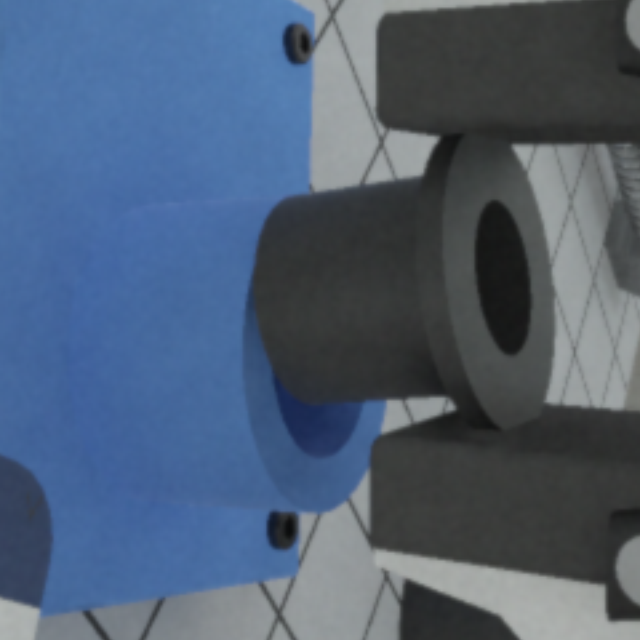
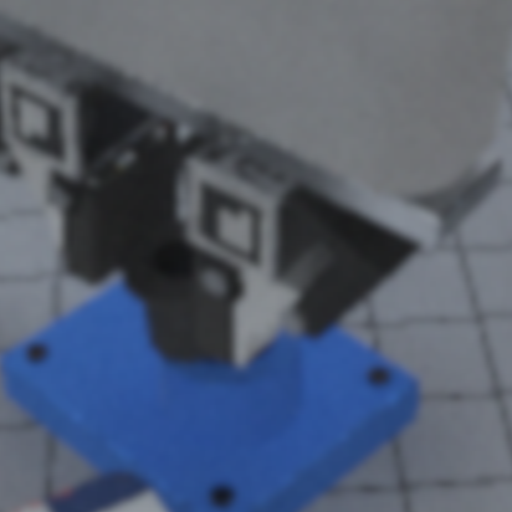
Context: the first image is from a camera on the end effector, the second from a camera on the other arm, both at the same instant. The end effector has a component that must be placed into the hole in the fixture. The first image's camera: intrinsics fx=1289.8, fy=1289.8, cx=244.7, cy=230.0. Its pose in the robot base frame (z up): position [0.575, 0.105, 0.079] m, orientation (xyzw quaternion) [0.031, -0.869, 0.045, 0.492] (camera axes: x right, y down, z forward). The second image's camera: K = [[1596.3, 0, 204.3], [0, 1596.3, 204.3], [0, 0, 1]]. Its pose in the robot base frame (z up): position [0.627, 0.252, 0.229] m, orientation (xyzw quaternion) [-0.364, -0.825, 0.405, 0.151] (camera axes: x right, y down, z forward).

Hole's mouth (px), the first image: x=323, y=351
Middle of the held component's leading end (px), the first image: x=308, y=299
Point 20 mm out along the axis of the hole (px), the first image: x=555, y=352
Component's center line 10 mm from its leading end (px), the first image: x=420, y=286
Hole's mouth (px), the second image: x=228, y=331
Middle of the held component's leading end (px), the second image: x=194, y=330
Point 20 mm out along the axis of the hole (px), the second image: x=224, y=248
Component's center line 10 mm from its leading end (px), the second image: x=188, y=288
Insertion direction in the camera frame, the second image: [0.05, 0.78, 0.63]
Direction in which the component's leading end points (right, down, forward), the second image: [0.11, 0.80, 0.59]
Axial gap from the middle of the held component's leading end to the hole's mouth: 0.8 mm
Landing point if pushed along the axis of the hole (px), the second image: x=194, y=334
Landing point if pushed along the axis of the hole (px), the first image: x=299, y=299

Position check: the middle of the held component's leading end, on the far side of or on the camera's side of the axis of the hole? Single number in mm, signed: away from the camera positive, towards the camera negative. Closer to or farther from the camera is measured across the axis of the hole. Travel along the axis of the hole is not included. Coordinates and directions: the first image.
-4.3

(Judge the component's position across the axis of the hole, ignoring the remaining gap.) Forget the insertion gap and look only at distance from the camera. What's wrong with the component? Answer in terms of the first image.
Too close to the camera.

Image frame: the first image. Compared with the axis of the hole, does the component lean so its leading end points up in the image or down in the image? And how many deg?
4° down

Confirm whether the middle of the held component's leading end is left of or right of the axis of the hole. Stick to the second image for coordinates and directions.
Left

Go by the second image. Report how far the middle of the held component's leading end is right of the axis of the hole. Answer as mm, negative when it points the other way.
-6.1

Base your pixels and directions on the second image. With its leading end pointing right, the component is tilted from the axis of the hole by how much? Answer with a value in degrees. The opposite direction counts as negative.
3

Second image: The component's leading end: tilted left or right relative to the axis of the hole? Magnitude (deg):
3° right
